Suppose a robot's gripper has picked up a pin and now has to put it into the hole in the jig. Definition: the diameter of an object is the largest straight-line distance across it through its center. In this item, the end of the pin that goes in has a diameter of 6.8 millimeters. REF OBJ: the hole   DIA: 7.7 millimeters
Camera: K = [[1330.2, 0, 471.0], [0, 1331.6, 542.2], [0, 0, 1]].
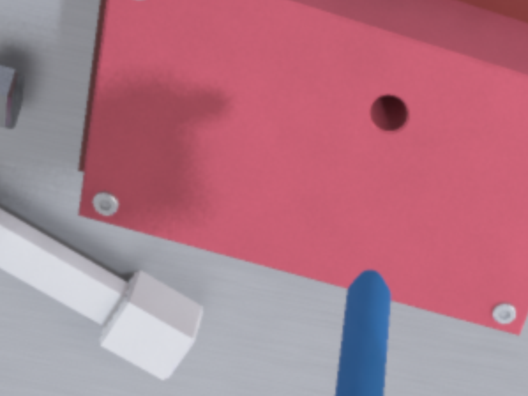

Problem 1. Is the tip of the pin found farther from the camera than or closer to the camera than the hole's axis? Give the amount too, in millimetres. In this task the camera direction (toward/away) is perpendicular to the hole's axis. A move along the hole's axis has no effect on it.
Closer, 7.0 mm
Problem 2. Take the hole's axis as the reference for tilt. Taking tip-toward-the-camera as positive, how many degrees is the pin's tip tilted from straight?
3 degrees
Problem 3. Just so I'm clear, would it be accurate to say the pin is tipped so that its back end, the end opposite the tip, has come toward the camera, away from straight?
No
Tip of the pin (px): [370, 280]
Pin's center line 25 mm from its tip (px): [361, 378]
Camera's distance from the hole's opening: 28.4 cm
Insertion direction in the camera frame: [0.00, -0.66, 0.75]
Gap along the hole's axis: 77.1 mm
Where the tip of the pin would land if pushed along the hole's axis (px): [392, 80]
